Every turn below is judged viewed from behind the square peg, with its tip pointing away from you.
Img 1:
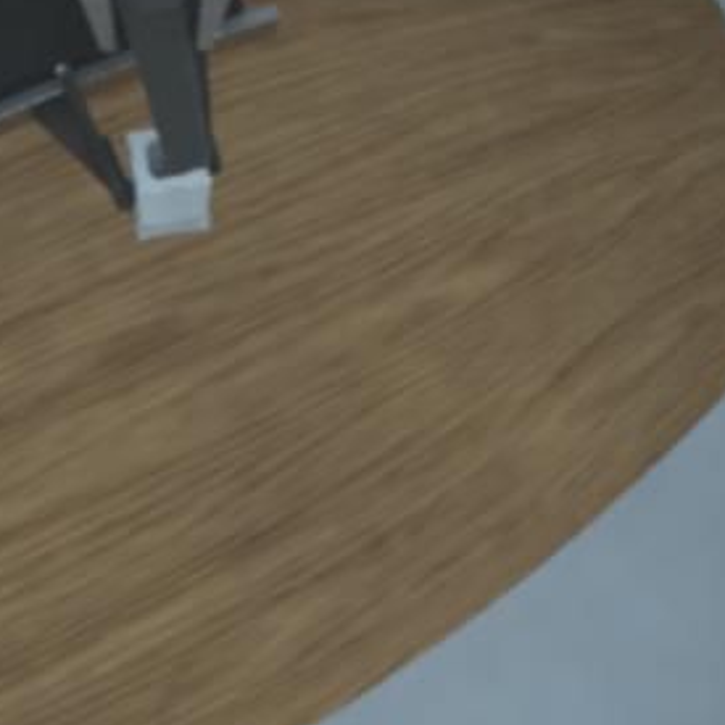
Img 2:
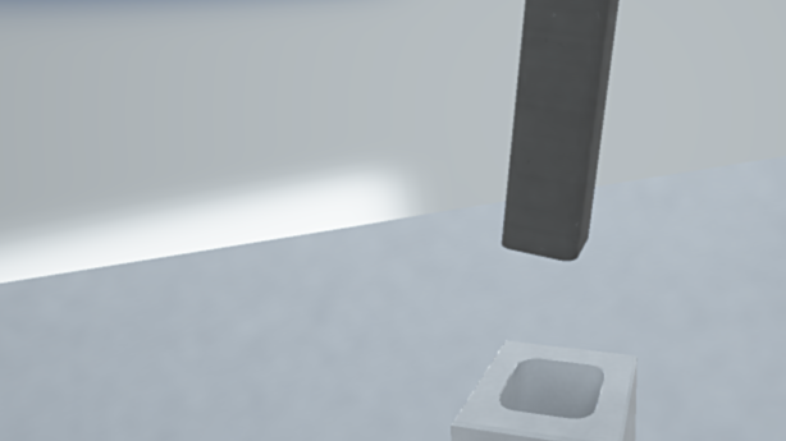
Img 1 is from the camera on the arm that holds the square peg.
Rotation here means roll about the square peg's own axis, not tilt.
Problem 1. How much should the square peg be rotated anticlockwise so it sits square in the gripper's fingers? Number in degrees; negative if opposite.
-7.4
